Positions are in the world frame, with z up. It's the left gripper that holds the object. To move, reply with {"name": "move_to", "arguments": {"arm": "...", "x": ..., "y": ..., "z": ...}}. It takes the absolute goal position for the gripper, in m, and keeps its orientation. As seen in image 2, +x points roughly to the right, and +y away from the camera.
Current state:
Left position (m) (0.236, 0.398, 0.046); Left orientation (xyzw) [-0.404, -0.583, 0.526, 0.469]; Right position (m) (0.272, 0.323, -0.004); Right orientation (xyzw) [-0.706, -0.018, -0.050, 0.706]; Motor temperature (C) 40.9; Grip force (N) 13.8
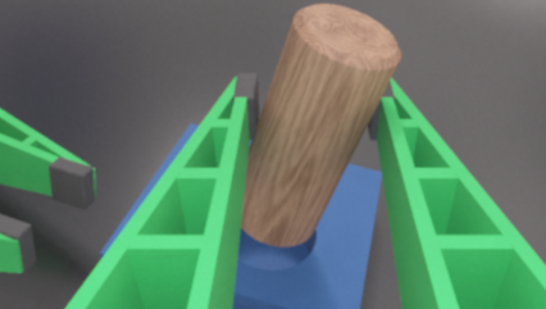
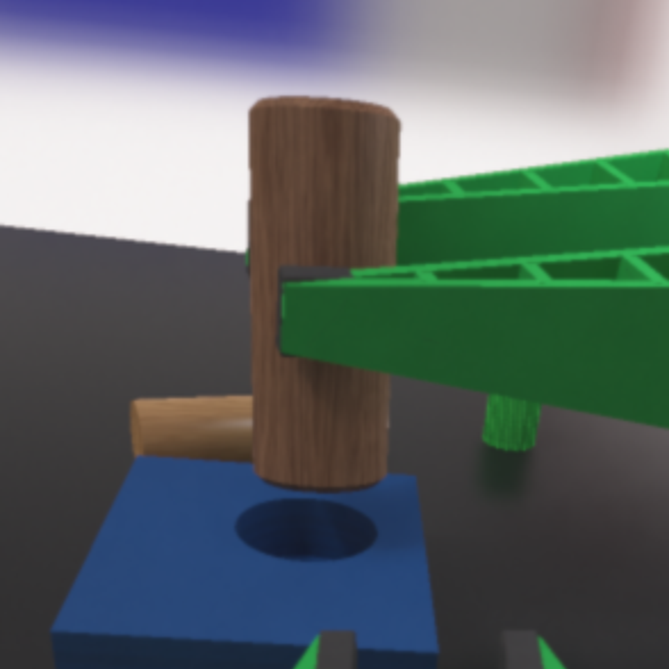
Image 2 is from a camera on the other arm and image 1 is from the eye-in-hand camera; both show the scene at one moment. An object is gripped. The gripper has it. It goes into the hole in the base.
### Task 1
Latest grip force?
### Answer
13.8 N
